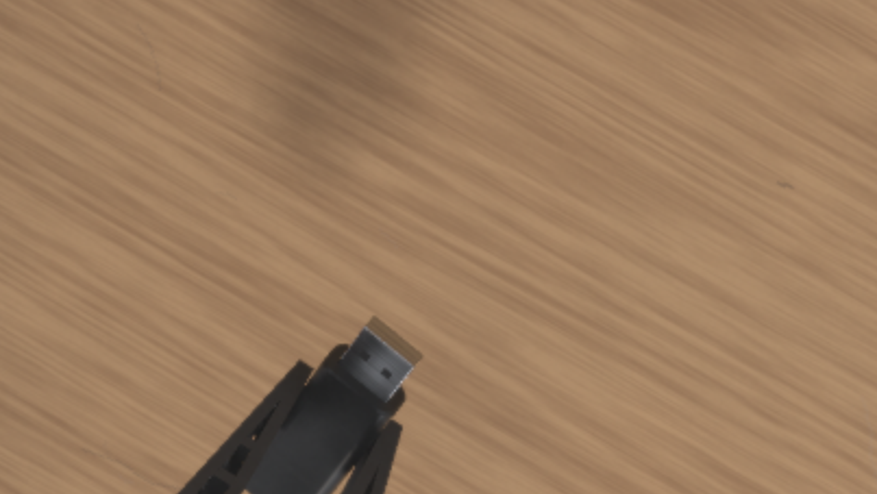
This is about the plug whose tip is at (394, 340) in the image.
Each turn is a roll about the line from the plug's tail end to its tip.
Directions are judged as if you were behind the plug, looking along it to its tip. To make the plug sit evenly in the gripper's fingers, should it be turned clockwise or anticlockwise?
clockwise

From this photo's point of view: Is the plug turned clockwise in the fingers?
yes

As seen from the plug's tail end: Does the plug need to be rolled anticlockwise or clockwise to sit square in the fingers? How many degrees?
9 degrees clockwise

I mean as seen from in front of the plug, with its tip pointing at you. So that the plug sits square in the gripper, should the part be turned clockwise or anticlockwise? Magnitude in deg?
9 degrees anticlockwise
